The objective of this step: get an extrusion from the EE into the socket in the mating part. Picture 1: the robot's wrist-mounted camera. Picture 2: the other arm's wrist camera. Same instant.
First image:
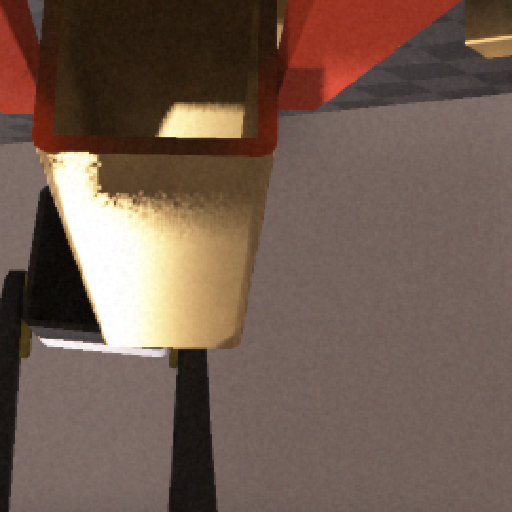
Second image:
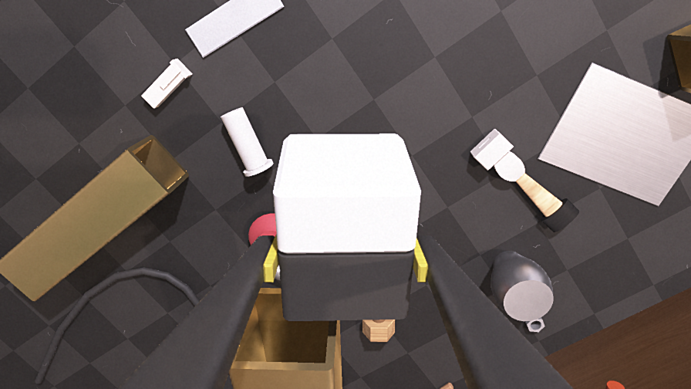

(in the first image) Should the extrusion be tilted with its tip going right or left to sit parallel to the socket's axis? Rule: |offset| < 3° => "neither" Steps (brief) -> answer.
Tip at x=174, y=280
50 mm back along its center line: x=169, y=205
If it were straight, that would be at x=174, y=230
The difference has a component of 5.7 px left
At about 5.61 px/mm, that's 5.7 / 5.61 = 1.0 mm
Its tail end leans asin(1.0 / 50) = 1° that way, so its tip points right
So: neither

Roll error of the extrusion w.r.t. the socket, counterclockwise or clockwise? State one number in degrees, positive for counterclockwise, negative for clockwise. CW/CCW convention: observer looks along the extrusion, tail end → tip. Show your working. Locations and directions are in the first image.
Across its tip, its midline runs from x=106, y=278 to x=241, y=281
Matched to the socket, that would run from x=106, y=274 to x=241, y=286
So it's rolled about 4° counterclockwise
So: 4

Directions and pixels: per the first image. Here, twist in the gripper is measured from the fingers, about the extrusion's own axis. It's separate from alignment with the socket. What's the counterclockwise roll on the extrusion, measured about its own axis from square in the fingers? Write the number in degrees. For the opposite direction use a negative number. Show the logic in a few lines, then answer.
Across its tip, its midline runs from x=106, y=278 to x=241, y=281
Square in the fingers, that would run from x=106, y=281 to x=241, y=278
So it's rolled about 3° clockwise
So: -3

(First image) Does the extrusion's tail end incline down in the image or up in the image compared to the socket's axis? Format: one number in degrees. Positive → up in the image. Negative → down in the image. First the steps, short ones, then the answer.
Tip at x=174, y=280
50 mm back along its center line: x=169, y=205
If it were straight, that would be at x=174, y=230
The difference has a component of 24.7 px up in the image
At about 5.46 px/mm, that's 24.7 / 5.46 = 4.5 mm
Its tail end leans asin(4.5 / 50) = 5° that way, so its tip points down in the image
So: 5

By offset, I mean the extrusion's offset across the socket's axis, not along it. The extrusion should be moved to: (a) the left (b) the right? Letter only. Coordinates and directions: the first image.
a

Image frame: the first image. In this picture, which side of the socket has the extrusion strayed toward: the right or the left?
It has strayed toward the right.

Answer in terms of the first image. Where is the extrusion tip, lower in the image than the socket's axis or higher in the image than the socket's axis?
lower
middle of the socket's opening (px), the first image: x=102, y=260
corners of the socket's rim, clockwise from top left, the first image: x=46, y=190, x=174, y=203, x=161, y=332, x=28, y=319
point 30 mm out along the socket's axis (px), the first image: x=94, y=232
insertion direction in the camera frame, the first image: [-0.05, 0.29, 0.96]
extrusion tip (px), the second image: x=286, y=325
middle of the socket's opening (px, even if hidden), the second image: x=344, y=278
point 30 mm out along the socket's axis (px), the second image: x=343, y=349
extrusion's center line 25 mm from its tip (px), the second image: x=293, y=375
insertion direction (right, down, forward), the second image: [0.01, -0.87, -0.50]
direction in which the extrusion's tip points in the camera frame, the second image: [-0.02, -0.82, -0.57]
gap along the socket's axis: 13.3 mm
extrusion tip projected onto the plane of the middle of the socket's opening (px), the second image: x=284, y=291
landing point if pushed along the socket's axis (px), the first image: x=174, y=290
